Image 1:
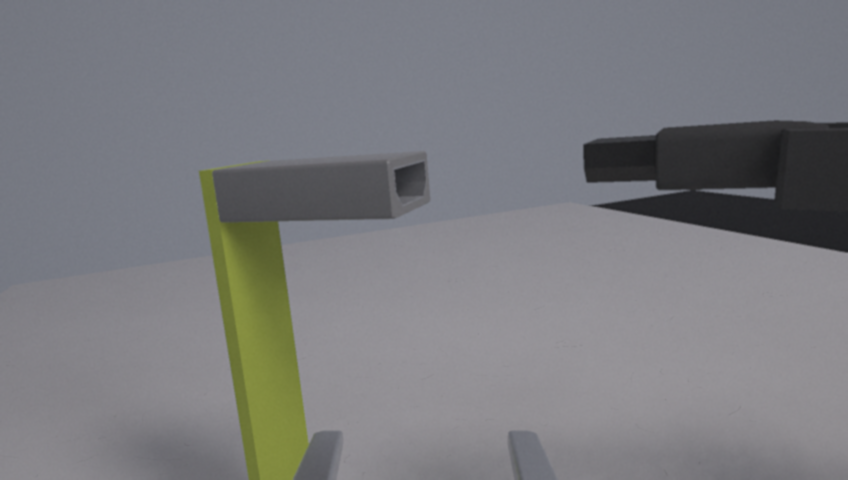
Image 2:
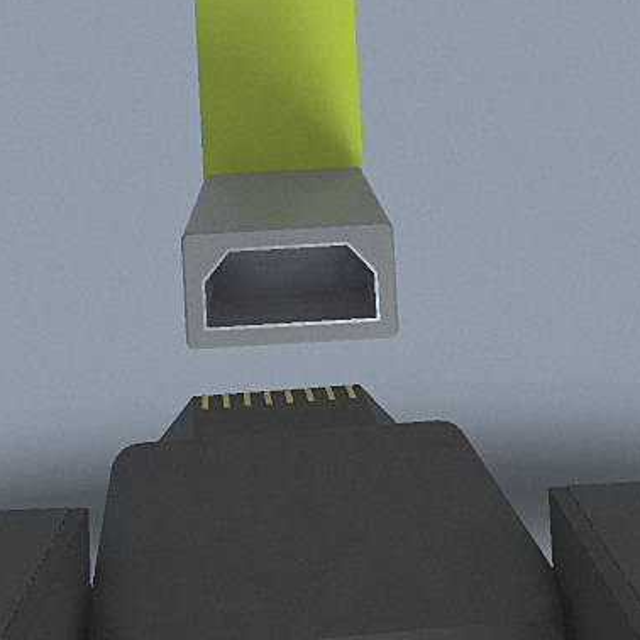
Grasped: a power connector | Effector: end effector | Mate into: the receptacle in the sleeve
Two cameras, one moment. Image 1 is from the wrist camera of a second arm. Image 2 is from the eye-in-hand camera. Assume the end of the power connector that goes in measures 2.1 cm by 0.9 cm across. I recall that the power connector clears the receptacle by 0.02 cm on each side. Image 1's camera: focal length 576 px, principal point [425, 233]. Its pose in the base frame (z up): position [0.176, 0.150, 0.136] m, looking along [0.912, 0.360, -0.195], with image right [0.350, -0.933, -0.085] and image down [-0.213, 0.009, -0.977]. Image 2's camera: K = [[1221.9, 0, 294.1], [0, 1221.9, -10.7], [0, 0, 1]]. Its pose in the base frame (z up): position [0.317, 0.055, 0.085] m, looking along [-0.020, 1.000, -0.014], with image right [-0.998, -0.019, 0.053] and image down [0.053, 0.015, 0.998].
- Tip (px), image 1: [590, 160]
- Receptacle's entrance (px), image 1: [411, 182]
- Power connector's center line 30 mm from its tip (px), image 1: [734, 153]
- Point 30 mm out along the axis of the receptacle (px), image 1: [524, 177]
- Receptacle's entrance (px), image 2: [290, 285]
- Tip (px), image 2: [278, 440]
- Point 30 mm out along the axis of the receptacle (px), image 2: [294, 353]
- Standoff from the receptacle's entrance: 45 mm
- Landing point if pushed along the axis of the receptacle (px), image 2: [276, 312]
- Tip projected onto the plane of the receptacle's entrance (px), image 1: [413, 169]
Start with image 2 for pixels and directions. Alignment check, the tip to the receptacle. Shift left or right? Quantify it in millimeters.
Right, 2 mm
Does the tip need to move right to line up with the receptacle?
Yes
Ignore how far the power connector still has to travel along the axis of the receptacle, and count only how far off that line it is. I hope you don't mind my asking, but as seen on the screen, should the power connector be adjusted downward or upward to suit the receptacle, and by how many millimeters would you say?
Upward, 3 mm
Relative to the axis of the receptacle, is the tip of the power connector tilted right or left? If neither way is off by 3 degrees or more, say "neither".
Left
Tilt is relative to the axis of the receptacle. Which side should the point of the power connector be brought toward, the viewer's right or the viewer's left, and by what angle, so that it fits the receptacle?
The viewer's right, 4°
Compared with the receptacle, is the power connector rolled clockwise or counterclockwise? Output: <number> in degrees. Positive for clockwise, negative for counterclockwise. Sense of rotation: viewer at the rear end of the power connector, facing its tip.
0
